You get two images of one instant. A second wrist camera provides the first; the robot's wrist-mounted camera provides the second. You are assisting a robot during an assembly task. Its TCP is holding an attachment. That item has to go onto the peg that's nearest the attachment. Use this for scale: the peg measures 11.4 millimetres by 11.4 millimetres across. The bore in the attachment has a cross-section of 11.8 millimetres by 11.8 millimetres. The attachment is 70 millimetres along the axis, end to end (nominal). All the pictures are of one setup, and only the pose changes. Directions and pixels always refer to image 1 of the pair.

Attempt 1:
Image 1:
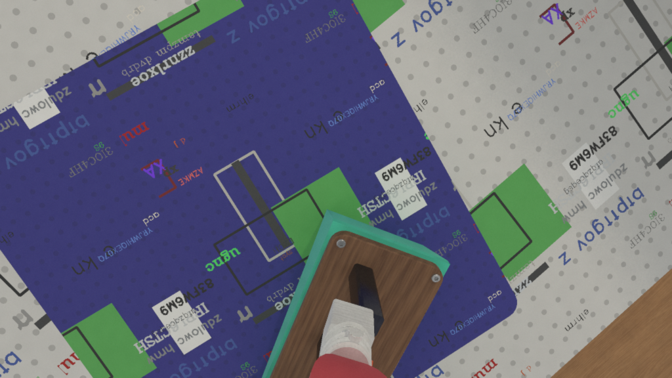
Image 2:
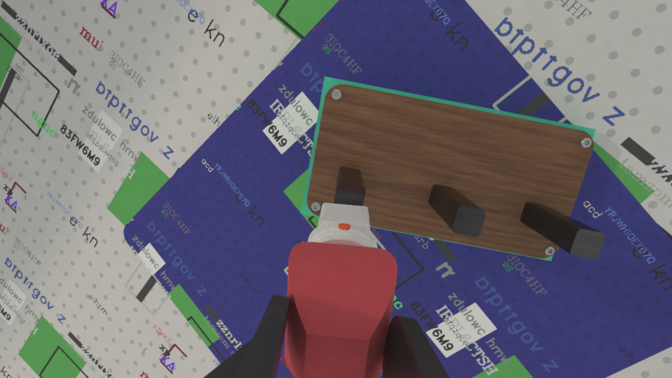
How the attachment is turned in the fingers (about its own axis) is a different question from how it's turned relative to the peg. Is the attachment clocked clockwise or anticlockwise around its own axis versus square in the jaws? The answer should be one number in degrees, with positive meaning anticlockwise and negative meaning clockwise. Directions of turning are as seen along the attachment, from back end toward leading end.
6.1

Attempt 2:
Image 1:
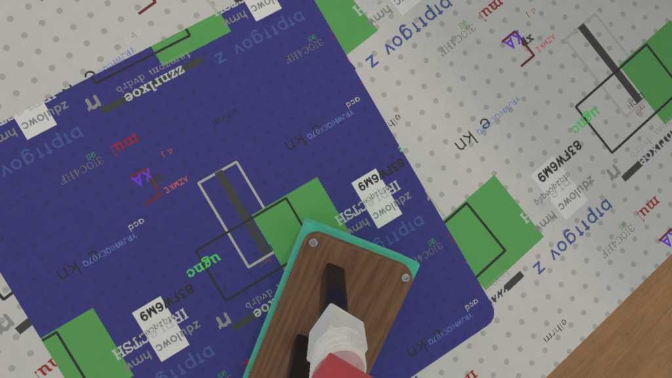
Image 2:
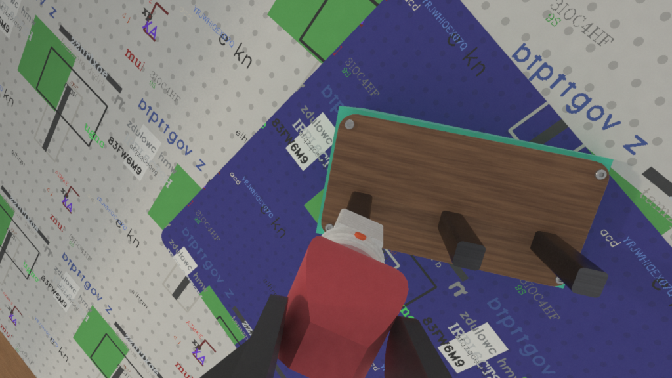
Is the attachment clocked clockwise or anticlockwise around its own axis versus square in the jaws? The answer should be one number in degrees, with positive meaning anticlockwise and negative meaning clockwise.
-11.6

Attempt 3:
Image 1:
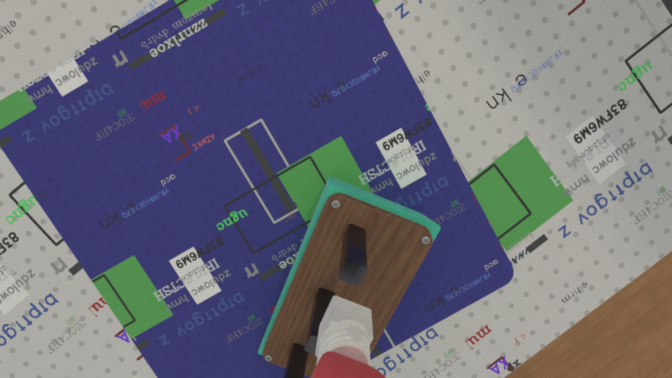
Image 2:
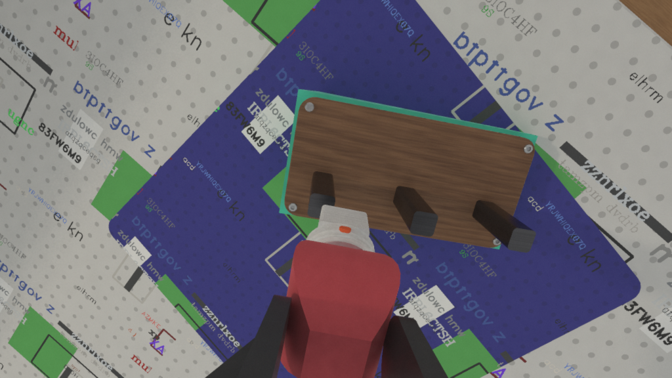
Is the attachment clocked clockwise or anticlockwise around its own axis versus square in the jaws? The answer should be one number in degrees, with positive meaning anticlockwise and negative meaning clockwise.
-0.1
